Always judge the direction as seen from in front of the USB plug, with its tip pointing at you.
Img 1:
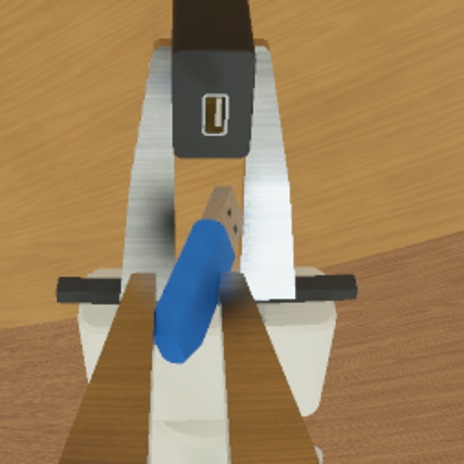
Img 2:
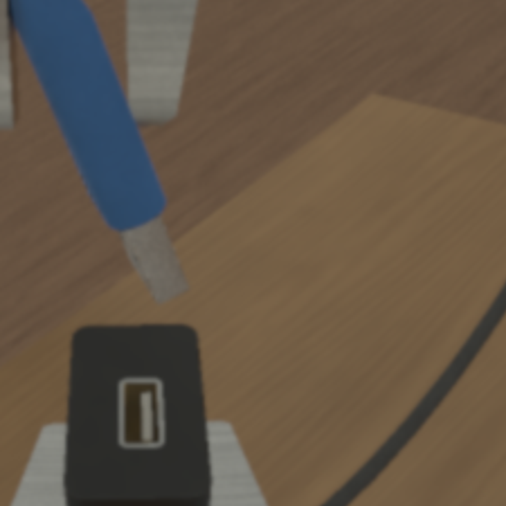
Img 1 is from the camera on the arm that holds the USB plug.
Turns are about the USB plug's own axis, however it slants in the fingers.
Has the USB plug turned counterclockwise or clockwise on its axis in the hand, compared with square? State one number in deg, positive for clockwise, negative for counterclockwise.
17
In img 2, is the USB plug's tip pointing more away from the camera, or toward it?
Away
